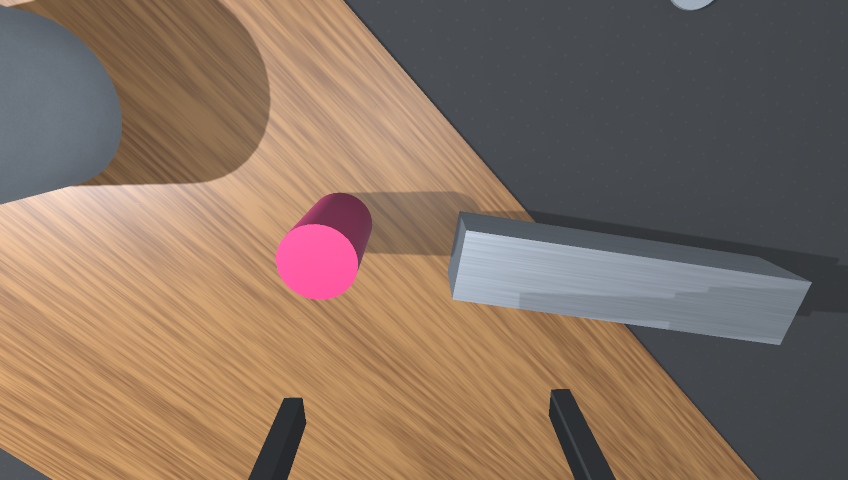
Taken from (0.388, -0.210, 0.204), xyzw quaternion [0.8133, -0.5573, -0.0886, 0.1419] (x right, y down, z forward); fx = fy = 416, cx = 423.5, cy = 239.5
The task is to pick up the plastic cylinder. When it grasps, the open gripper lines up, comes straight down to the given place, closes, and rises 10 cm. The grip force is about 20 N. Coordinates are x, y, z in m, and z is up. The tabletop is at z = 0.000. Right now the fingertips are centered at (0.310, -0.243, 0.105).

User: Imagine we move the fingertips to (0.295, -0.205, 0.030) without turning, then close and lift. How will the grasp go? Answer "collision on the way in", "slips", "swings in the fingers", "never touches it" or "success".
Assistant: never touches it

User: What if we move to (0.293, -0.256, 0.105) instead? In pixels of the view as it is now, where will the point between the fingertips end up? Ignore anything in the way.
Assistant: (446, 460)

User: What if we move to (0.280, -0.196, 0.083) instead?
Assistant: (269, 385)

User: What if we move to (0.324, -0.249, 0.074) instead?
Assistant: (456, 317)

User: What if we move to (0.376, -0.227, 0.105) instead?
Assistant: (463, 173)

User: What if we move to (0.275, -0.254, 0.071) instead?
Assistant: (417, 418)

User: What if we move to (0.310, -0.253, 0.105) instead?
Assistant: (458, 415)

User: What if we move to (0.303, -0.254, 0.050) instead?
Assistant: (441, 332)
